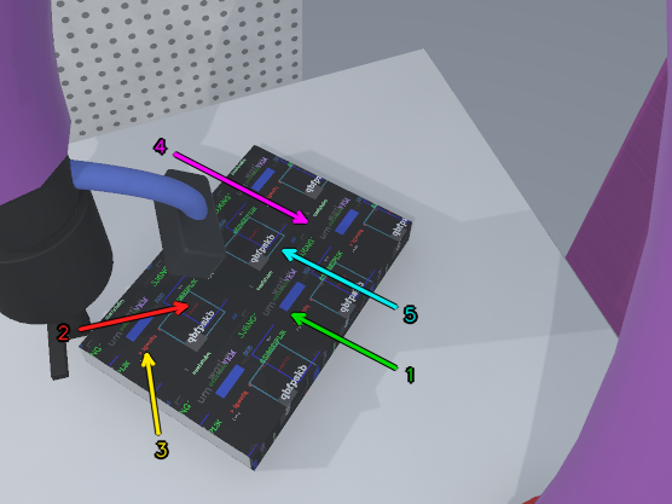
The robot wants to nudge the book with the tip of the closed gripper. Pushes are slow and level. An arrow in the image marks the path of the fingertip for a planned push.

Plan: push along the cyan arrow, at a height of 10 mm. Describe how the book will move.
It slides, and turns counterclockwise by about 25° (seen from above).
